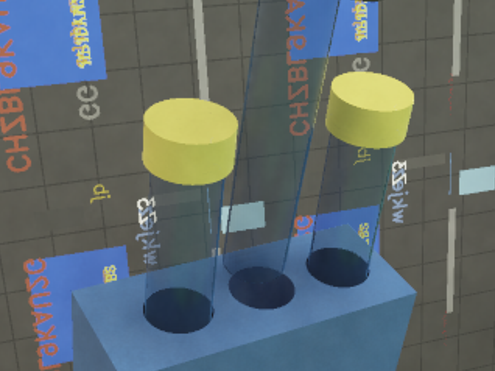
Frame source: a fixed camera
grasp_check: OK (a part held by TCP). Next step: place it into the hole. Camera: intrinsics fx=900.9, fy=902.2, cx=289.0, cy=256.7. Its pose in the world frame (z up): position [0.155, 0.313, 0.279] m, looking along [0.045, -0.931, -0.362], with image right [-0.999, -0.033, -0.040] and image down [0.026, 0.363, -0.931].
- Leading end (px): (253, 263)
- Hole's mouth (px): (261, 287)
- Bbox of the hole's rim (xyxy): [228, 266, 294, 309]
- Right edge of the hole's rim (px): (295, 291)
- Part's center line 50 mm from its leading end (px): (281, 103)
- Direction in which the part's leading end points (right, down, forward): [-0.15, 0.71, 0.68]
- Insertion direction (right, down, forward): [-0.12, 0.79, 0.60]
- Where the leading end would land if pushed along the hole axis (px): (252, 272)

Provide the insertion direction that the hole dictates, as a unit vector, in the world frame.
[0.17, -0.27, -0.95]

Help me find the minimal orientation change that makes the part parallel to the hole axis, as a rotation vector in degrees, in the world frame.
[6, 2, 1]

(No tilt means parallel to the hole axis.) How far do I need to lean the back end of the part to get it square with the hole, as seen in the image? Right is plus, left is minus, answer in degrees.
-1.9°

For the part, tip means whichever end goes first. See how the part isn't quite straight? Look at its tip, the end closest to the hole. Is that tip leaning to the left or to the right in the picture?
Left

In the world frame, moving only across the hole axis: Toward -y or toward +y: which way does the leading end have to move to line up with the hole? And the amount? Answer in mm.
+y, 5.3 mm

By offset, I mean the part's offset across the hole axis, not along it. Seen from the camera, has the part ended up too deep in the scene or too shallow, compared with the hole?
Too deep

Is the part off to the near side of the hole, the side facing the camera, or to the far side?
far

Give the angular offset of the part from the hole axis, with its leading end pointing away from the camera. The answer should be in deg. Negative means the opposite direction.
6.5

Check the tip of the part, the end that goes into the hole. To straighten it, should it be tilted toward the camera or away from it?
Toward the camera
